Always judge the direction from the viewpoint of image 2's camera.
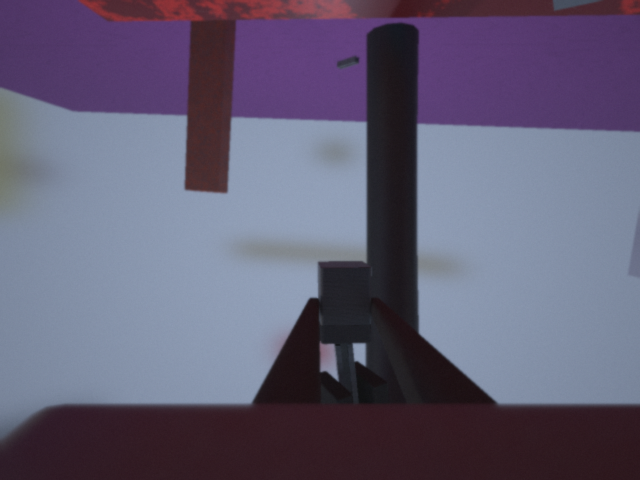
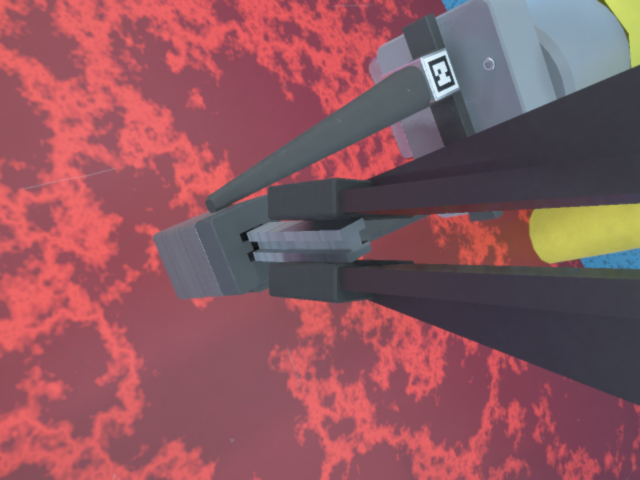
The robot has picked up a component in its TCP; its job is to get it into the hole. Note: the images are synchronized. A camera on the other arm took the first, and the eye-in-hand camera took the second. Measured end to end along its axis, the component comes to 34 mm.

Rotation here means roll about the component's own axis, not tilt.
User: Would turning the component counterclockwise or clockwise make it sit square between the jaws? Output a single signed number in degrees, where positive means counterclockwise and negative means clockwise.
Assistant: -21
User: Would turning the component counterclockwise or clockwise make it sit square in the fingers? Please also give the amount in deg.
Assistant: clockwise, 21°
